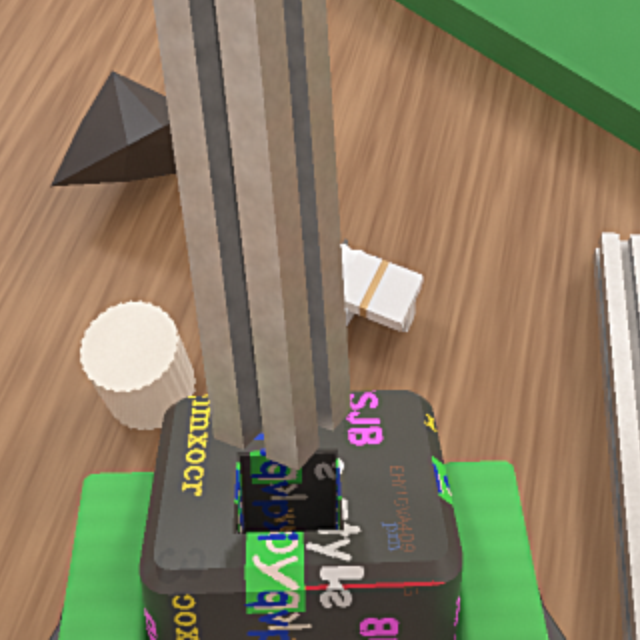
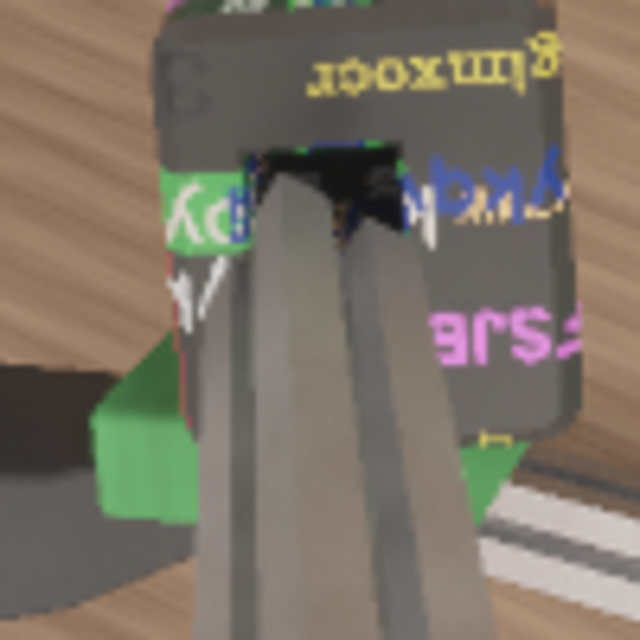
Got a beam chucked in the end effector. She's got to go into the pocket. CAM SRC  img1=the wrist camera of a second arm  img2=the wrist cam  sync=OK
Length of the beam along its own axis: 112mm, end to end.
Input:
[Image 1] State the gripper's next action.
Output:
Tilt the beam's tail end 3.1 deg to the right and 4.9 deg toward the viewer, pivoting on its tip. Twist it 33.4 deg anticlockwise, as seen from its tail end. Shift the beam 1 mm away from the viewer. Then slide it straight in.

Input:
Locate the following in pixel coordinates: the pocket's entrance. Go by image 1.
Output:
(288, 489)

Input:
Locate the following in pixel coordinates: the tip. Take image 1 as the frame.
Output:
(283, 423)

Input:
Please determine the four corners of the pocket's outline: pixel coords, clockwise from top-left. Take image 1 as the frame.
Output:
(240, 453), (335, 451), (340, 528), (235, 531)

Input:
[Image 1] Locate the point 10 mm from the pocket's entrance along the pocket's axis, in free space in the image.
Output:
(285, 418)

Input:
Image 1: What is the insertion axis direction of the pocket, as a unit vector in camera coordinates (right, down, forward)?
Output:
[0.01, 0.88, 0.48]

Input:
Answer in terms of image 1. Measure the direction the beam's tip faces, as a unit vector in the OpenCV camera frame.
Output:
[0.07, 0.91, 0.40]

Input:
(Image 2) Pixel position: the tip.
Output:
(310, 273)

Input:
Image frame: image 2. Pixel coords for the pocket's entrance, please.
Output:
(326, 224)

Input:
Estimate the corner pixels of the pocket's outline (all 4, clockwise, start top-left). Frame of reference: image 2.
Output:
(241, 155), (398, 144), (410, 292), (255, 303)

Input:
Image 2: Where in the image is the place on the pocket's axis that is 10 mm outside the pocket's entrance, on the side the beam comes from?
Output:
(318, 277)

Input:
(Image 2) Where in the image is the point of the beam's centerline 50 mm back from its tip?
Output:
(336, 589)

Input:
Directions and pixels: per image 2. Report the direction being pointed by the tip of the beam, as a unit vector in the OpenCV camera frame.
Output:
[-0.07, -0.14, 0.99]

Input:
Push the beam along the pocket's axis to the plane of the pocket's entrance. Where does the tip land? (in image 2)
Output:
(318, 221)

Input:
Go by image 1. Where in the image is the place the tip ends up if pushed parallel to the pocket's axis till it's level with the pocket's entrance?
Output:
(286, 493)

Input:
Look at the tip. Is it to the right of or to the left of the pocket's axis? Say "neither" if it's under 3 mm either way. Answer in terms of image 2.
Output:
neither

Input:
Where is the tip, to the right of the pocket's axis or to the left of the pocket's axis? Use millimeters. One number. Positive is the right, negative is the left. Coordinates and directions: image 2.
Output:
-1
